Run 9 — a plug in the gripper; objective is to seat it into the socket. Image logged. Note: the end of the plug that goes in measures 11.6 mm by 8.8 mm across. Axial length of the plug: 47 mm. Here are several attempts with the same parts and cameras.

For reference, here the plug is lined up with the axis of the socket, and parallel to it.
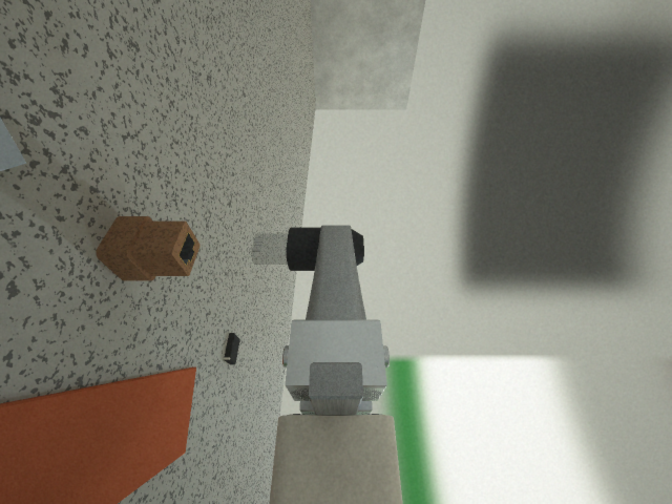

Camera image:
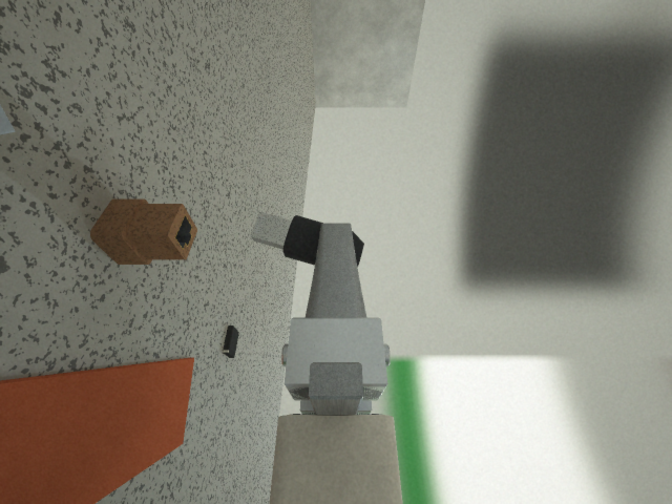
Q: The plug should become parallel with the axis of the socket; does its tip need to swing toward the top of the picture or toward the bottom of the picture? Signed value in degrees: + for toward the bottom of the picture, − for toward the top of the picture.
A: 16
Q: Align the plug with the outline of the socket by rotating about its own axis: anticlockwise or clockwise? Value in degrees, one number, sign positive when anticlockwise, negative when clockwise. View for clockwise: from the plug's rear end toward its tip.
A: -21
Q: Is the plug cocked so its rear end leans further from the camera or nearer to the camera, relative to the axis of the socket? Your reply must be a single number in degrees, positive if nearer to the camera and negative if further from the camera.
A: 2
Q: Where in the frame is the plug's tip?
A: [256, 226]
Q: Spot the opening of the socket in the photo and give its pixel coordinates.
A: [184, 232]
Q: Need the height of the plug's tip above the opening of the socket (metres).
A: 0.0296 m

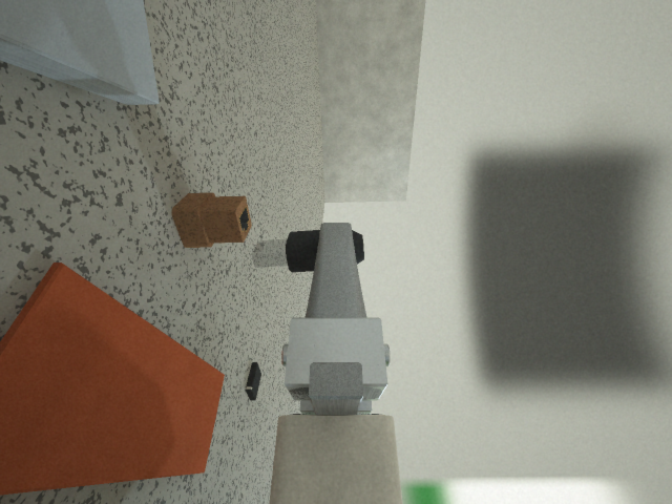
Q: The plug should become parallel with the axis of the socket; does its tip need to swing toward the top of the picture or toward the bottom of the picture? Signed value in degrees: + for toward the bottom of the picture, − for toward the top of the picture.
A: -2
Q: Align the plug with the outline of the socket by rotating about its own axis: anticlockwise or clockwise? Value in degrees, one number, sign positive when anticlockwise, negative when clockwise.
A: 3
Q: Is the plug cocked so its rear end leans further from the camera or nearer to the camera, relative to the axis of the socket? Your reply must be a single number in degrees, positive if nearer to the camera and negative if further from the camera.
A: 2
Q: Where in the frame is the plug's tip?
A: [256, 253]
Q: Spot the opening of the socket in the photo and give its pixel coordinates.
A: [244, 218]
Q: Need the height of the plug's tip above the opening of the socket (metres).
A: 0.0100 m

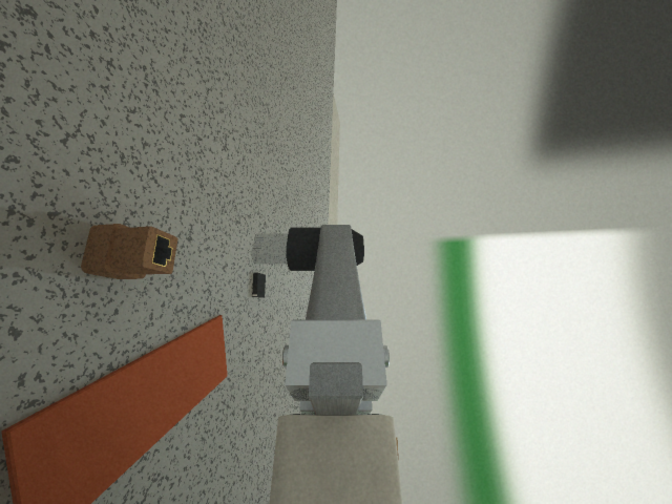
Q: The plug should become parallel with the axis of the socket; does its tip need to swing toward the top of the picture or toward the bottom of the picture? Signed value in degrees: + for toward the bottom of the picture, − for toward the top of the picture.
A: 3
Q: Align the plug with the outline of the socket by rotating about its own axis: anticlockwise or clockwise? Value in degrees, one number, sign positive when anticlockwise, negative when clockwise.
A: 26
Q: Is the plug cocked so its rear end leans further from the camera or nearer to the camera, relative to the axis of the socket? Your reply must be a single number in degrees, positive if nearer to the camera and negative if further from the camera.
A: -11
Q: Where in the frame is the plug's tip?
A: [254, 248]
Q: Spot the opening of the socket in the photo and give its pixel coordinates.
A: [161, 250]
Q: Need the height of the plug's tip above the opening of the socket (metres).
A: 0.0422 m

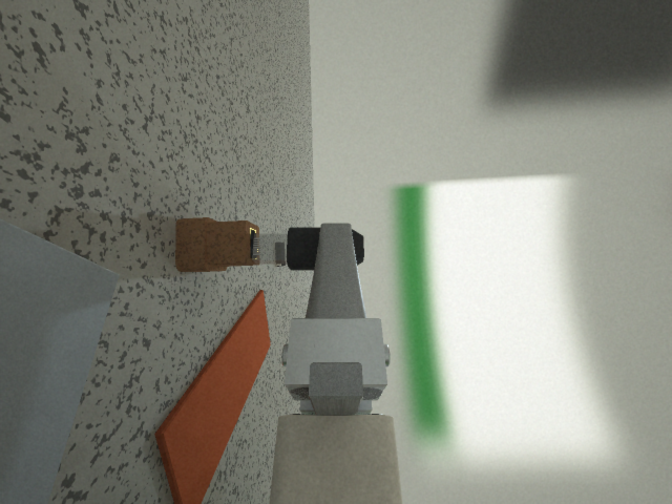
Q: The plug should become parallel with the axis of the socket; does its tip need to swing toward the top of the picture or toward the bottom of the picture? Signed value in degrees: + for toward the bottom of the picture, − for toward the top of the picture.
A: 3
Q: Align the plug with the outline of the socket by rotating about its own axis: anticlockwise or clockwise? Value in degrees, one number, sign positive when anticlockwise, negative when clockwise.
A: 13
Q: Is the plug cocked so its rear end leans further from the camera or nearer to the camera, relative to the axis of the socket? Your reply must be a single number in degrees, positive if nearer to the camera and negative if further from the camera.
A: -3
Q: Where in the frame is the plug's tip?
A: [254, 248]
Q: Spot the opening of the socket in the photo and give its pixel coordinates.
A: [253, 243]
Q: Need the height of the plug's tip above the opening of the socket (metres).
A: 0.0005 m

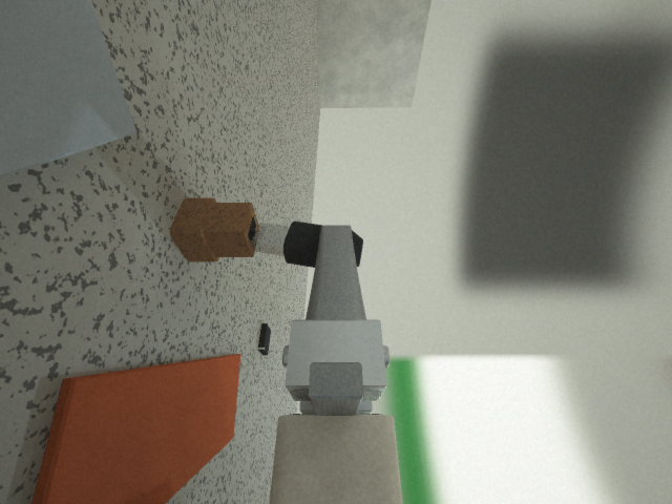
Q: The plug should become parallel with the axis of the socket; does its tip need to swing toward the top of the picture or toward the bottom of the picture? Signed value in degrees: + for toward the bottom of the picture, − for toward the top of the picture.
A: 9
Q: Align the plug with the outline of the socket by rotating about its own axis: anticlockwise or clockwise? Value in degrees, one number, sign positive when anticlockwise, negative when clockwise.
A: 0
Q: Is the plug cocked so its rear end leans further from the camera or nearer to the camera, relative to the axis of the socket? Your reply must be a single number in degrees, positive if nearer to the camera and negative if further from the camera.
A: 8
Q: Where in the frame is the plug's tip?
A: [257, 236]
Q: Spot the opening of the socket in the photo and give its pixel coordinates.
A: [252, 230]
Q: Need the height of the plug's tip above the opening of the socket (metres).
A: 0.0012 m

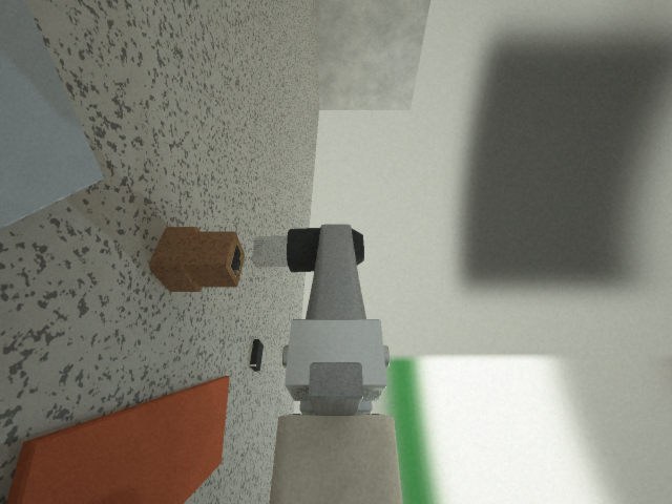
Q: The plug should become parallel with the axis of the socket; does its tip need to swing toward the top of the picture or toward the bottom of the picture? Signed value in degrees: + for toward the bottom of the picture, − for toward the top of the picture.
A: -2
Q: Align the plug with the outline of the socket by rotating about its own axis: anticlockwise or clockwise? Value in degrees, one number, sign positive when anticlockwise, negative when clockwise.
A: -7
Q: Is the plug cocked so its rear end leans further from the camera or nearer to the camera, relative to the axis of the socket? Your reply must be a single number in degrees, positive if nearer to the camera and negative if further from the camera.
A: 1
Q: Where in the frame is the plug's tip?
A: [255, 252]
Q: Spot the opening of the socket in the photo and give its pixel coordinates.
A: [236, 259]
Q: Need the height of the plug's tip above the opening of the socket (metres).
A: 0.0073 m

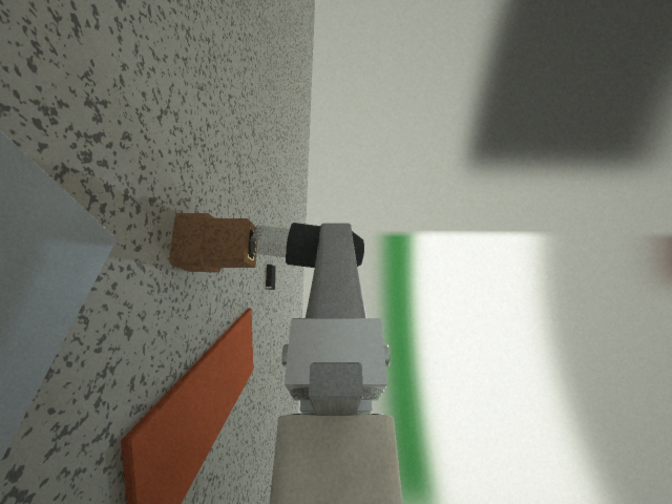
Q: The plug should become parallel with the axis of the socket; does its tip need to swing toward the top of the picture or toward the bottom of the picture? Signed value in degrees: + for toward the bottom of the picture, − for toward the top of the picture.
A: 7
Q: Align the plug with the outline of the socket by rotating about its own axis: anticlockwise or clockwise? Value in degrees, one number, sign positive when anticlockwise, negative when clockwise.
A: 38
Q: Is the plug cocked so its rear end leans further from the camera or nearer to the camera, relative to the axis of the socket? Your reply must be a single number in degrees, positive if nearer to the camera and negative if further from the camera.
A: -3
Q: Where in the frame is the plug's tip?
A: [253, 238]
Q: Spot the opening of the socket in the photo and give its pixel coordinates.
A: [251, 244]
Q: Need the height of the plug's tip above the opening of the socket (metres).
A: 0.0009 m
